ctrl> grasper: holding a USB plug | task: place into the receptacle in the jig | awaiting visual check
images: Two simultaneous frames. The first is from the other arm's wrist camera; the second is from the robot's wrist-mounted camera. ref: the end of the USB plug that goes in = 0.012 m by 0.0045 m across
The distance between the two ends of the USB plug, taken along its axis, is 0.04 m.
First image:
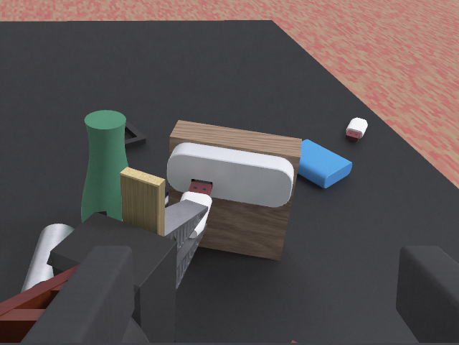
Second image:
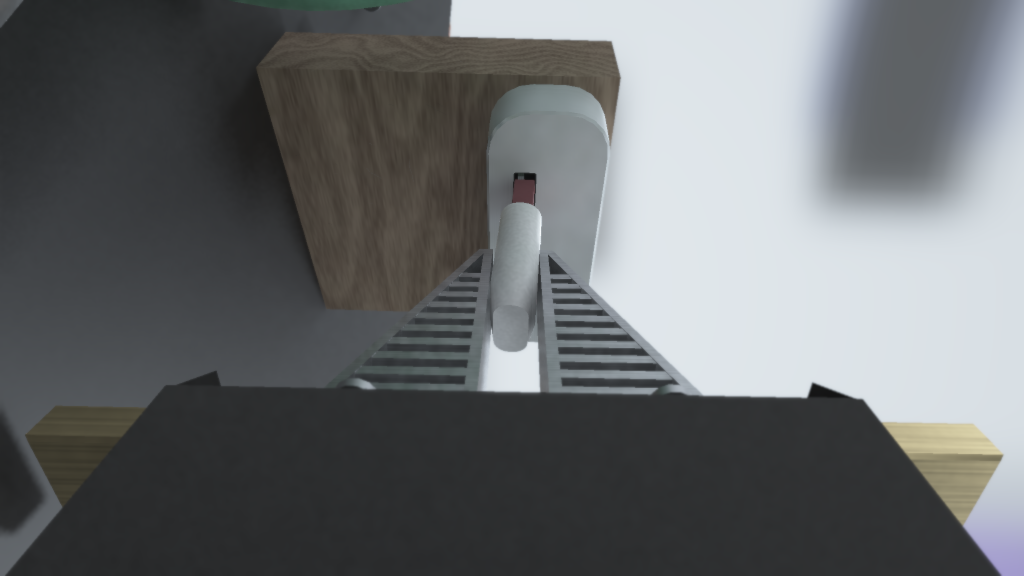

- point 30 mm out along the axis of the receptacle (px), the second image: (522, 284)
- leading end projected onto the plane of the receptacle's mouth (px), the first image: (202, 184)
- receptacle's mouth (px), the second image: (524, 196)
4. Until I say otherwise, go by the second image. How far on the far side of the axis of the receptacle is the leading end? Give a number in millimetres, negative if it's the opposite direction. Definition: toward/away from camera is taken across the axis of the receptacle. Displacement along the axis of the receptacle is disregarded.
0
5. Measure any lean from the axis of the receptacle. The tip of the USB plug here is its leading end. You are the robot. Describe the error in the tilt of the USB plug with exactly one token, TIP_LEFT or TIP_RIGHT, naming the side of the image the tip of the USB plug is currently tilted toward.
TIP_RIGHT
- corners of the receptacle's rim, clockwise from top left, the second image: (513, 172), (536, 172), (534, 218), (512, 218)
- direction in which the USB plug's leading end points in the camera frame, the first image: [0.17, -0.59, 0.79]
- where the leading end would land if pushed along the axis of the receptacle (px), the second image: (524, 197)
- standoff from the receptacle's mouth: 2 mm
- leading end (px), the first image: (201, 185)
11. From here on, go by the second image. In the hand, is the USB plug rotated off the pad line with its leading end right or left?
right
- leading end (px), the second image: (524, 201)
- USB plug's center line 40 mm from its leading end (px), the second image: (510, 328)
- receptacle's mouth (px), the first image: (201, 184)
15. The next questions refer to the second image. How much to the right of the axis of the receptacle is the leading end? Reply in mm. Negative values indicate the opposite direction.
0
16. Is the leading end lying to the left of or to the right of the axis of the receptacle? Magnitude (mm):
0 mm
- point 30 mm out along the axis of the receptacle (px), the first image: (190, 215)
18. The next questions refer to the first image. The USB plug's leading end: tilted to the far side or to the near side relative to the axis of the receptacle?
near side
